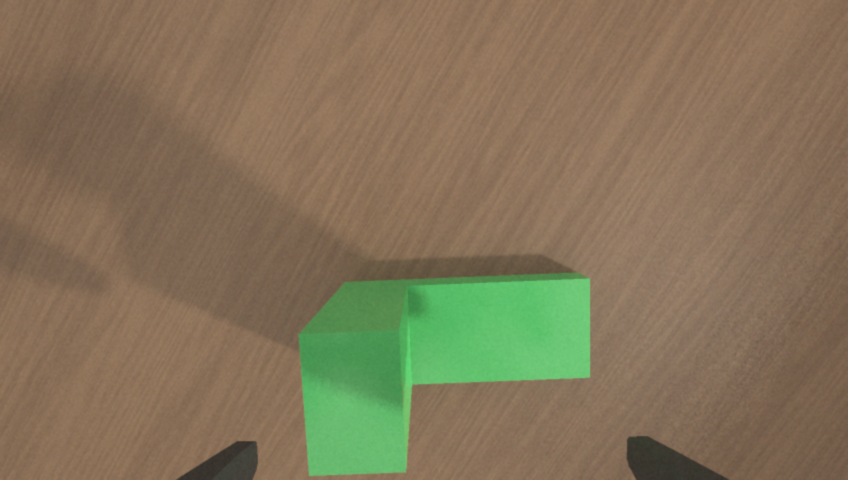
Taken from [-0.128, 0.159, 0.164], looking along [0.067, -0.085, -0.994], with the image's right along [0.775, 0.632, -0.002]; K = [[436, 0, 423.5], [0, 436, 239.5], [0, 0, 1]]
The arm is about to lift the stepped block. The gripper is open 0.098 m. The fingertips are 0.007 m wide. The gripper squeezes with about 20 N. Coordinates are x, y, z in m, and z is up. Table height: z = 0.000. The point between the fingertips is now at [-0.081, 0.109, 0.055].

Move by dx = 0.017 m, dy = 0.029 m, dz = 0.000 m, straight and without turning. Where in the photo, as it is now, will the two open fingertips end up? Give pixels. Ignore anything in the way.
[376, 410] and [750, 406]

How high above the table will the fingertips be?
0.055 m

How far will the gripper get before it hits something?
About 0.016 m
